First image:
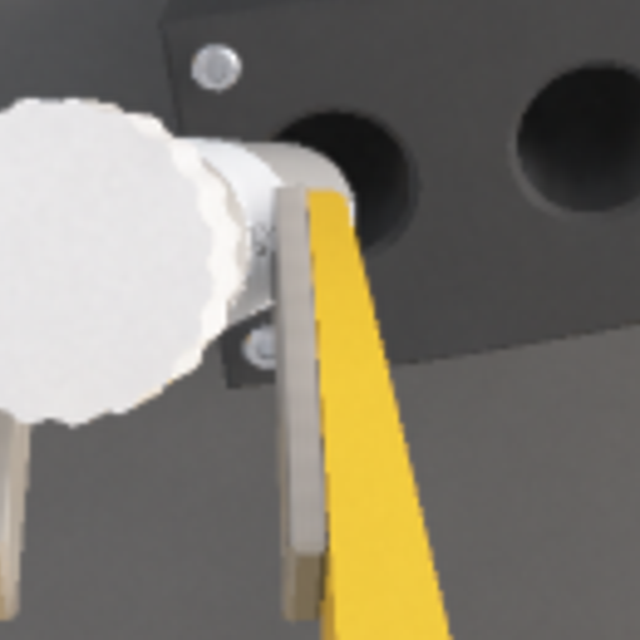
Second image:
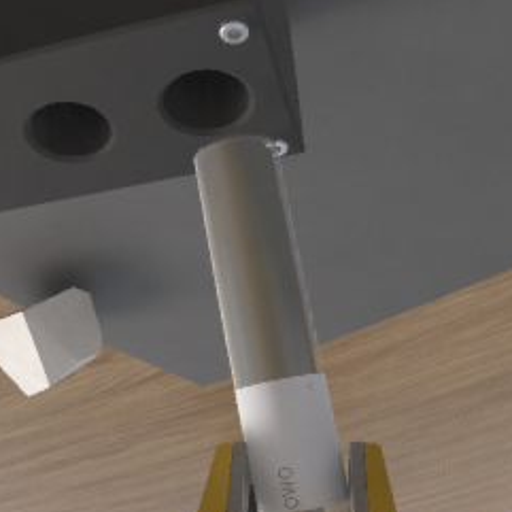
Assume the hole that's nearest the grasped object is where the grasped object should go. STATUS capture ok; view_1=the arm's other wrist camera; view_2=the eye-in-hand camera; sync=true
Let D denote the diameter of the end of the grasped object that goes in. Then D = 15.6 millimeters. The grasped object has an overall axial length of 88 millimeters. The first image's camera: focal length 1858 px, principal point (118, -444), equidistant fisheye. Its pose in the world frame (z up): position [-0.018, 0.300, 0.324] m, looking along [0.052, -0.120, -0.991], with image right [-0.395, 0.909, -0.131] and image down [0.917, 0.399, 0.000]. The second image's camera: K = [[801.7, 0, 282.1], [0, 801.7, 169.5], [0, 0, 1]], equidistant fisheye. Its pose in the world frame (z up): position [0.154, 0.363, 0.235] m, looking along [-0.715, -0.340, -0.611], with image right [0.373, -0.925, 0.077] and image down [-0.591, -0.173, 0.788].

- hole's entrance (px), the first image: (332, 187)
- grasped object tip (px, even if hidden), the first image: (281, 217)
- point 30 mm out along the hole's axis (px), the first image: (325, 291)
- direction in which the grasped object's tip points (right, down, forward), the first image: [0.23, 0.31, 0.92]
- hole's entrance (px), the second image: (206, 104)
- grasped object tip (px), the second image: (234, 148)
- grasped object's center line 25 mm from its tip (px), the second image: (259, 279)
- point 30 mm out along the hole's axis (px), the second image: (209, 233)
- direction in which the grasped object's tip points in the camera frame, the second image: [-0.19, -0.93, 0.33]
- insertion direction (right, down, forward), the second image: [-0.08, -0.79, 0.61]
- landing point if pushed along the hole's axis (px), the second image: (232, 104)
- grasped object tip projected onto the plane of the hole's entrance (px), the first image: (286, 182)

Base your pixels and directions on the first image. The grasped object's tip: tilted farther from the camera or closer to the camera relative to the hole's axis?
farther

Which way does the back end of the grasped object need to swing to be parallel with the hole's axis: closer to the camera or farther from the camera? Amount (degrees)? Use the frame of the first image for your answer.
17.8° farther

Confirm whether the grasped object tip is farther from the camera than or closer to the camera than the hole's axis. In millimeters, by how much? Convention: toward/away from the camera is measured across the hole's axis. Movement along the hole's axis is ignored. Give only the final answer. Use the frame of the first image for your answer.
0.2 mm closer

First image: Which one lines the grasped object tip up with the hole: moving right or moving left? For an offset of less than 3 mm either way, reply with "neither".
right

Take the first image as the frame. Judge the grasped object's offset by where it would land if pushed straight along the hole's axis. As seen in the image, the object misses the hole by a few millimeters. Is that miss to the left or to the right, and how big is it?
To the left, 5.1 mm

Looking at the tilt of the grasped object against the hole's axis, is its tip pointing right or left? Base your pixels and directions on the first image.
right
